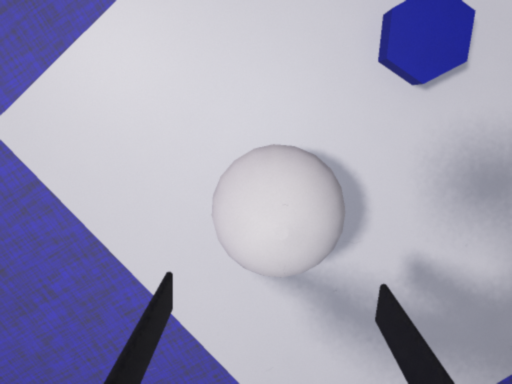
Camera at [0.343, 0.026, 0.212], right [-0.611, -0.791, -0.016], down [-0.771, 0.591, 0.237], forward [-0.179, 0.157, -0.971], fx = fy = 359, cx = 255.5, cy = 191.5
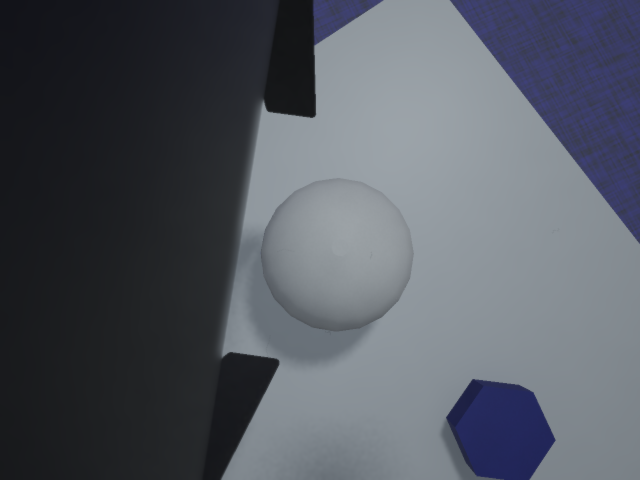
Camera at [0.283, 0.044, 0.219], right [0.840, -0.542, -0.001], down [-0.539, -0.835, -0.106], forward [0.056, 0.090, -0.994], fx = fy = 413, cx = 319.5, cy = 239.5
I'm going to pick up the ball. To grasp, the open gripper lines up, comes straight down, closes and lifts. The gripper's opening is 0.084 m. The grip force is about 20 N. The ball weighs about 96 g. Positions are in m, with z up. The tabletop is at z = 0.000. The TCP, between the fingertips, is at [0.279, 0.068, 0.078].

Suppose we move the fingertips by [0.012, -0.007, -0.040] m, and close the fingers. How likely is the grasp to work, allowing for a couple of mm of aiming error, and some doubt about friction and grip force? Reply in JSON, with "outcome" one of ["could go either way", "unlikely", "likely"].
{"outcome": "likely"}

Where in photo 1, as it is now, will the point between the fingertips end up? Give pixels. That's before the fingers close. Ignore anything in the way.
[269, 232]

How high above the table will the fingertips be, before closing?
0.038 m

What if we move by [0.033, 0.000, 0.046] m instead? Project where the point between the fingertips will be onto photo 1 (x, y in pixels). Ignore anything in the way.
[206, 297]

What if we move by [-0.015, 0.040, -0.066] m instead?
[233, 294]

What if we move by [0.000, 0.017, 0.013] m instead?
[241, 338]

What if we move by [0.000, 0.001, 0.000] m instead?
[272, 299]
